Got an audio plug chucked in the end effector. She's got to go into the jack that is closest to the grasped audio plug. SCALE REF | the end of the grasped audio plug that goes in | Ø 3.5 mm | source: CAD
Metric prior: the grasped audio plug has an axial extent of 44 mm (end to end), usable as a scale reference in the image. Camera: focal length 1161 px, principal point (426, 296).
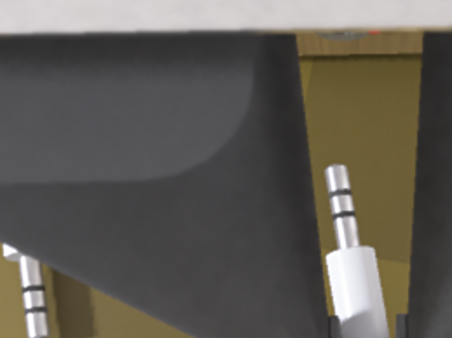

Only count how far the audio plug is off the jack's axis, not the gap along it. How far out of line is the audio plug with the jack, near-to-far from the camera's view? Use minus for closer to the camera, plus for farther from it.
+1.8 mm

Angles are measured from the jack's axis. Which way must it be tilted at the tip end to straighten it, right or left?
right

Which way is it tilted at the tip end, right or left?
left

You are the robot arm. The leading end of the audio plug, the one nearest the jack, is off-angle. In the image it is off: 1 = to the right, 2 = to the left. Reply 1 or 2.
2

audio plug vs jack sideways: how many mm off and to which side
1.7 mm, left
